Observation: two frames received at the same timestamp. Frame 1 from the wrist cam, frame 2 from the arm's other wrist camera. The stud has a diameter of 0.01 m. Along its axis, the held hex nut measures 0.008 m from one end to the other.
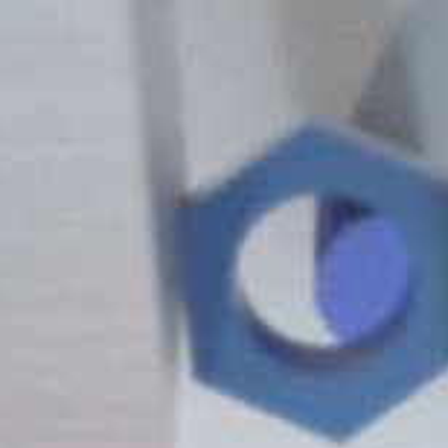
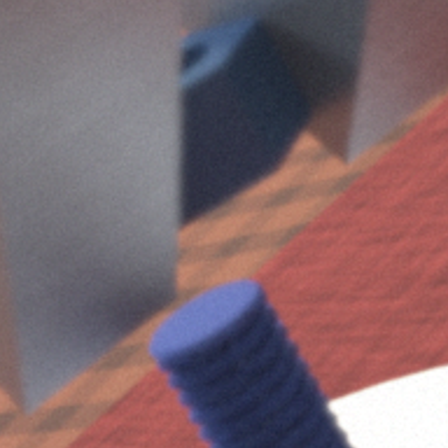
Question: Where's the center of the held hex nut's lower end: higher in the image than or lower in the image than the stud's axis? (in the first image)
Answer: higher
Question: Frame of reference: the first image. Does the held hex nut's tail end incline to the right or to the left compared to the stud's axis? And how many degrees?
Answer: 0°
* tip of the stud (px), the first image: (389, 286)
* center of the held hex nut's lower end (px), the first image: (324, 260)
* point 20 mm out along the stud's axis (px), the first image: (399, 350)
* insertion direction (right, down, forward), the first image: [0.00, -0.20, 0.98]
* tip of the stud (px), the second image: (203, 315)
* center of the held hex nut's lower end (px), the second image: (205, 181)
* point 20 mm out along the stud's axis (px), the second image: (66, 86)
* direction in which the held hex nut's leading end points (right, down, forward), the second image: [0.49, 0.84, 0.23]
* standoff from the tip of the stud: 9 mm
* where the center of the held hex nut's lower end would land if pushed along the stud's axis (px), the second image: (266, 284)
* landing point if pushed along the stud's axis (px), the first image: (324, 236)
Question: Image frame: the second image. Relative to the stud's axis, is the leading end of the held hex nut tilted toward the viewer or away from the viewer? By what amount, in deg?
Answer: 0°
